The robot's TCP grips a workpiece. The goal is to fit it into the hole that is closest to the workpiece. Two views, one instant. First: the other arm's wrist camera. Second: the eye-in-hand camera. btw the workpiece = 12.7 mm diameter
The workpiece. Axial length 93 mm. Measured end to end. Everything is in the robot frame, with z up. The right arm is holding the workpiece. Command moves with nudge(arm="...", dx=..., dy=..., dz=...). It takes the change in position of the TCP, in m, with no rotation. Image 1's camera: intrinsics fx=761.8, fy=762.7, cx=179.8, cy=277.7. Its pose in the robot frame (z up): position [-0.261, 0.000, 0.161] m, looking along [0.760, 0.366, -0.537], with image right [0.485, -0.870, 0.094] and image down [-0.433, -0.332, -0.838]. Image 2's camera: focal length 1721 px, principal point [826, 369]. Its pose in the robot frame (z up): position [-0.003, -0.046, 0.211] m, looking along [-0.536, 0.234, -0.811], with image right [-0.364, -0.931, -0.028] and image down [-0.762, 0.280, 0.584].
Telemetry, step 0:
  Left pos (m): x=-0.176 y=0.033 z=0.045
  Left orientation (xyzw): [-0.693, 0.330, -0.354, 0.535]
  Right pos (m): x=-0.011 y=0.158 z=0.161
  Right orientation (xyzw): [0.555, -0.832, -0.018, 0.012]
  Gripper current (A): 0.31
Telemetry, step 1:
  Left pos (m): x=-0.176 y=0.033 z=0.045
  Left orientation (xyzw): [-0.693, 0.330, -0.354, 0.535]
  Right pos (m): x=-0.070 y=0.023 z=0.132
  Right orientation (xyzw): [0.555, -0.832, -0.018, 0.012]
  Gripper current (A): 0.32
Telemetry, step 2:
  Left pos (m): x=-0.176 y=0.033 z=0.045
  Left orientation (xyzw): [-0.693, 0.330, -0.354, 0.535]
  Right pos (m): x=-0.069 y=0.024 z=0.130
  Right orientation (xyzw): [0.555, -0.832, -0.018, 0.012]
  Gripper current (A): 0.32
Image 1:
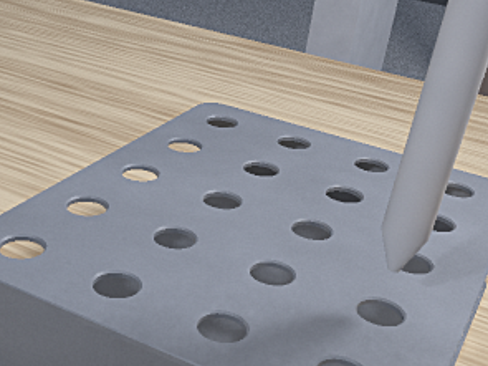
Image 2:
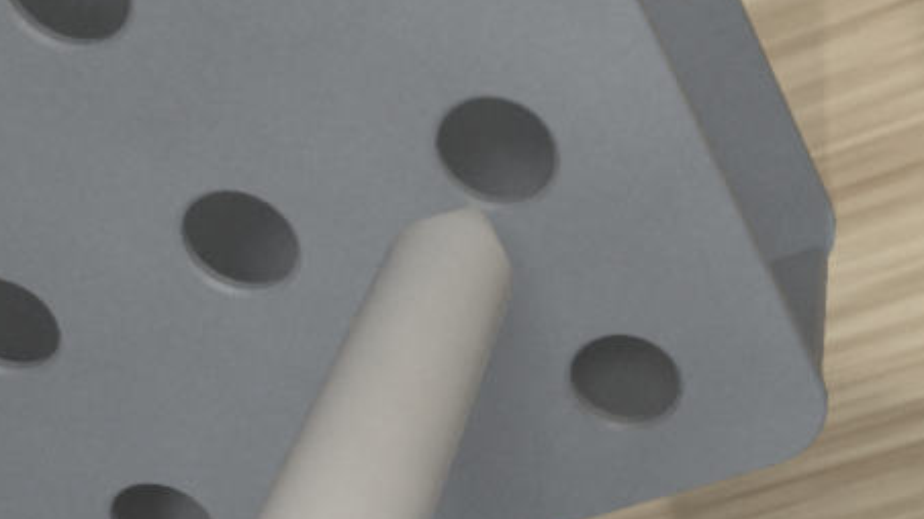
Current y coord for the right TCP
0.024
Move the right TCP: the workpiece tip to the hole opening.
nudge(arm="right", dx=0.000, dy=0.000, dz=-0.014)
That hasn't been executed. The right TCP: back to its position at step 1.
nudge(arm="right", dx=-0.001, dy=-0.001, dz=0.002)
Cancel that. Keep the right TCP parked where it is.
nudge(arm="right", dx=0.000, dy=0.000, dz=0.000)
